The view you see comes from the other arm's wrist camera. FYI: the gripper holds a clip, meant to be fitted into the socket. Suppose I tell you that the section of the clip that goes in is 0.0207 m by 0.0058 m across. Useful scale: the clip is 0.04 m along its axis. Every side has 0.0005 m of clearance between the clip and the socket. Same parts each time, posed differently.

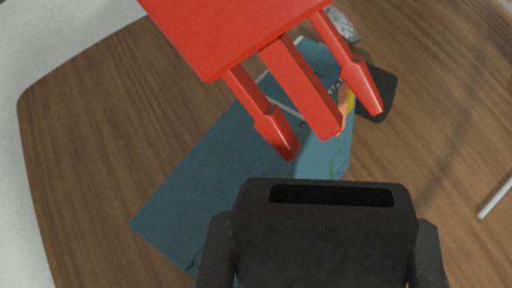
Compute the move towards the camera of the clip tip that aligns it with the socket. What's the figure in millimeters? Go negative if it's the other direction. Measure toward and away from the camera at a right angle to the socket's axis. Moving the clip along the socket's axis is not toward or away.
2.7
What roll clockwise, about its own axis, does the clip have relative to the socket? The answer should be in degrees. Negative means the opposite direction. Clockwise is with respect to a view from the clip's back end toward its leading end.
4

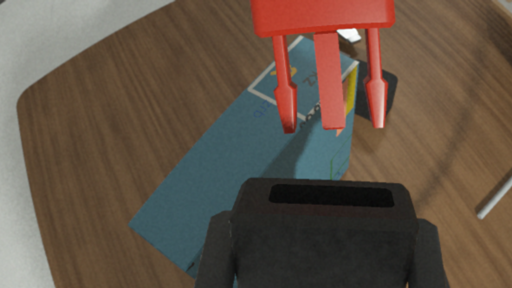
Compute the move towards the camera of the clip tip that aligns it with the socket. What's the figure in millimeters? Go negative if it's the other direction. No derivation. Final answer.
11.7
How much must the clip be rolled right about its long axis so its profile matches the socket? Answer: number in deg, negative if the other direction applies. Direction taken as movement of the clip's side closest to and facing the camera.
-1

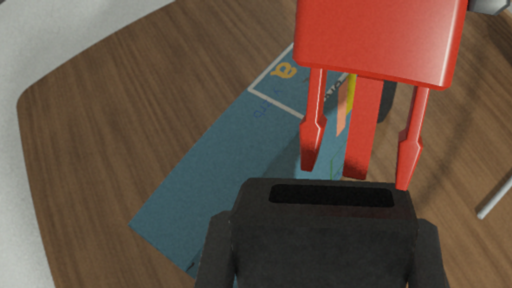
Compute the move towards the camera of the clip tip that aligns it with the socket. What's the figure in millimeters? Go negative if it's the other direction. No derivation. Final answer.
2.9
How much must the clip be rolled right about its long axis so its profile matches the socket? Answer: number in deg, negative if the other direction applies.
8

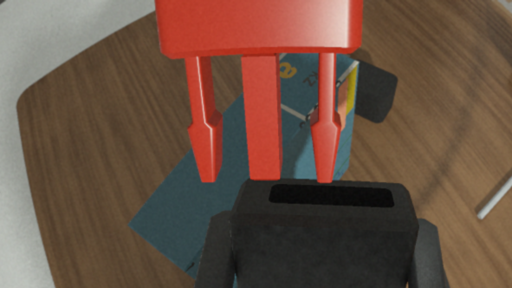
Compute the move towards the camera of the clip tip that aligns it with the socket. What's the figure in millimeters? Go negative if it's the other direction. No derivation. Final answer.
-8.3
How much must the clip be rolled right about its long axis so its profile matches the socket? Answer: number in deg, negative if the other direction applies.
-2

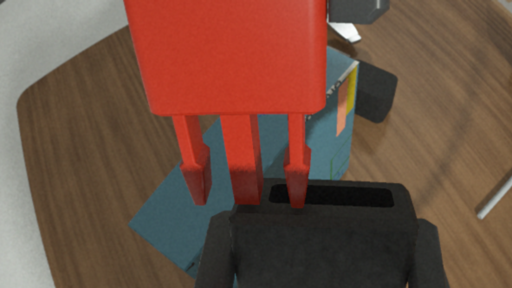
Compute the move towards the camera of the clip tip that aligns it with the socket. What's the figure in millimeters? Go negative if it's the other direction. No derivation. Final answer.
-1.1
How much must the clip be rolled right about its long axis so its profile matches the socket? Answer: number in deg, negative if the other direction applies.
-1

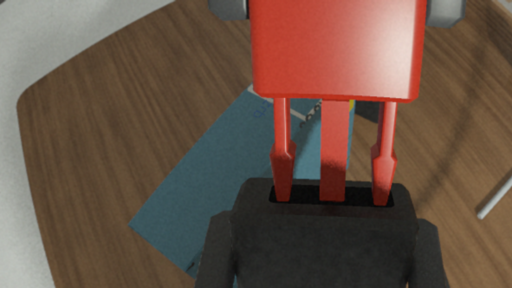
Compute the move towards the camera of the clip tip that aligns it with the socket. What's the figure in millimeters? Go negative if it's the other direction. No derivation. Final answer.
0.0
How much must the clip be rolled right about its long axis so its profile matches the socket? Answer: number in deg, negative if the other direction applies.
0

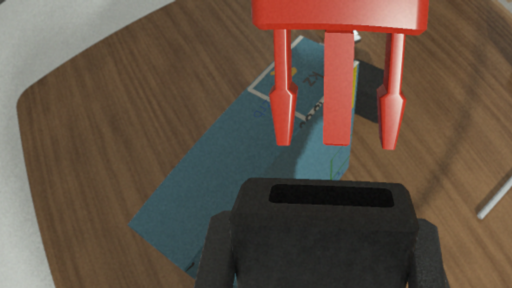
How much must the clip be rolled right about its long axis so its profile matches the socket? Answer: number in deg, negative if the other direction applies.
0

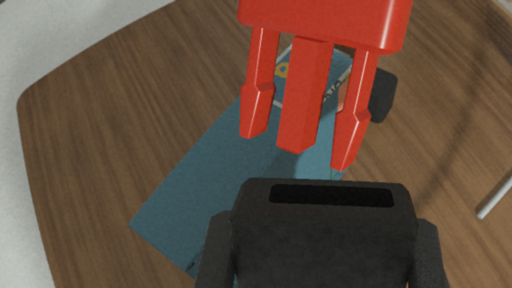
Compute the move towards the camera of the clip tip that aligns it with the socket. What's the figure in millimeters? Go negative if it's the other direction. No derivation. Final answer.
-0.7
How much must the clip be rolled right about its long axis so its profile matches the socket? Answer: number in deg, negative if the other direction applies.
24
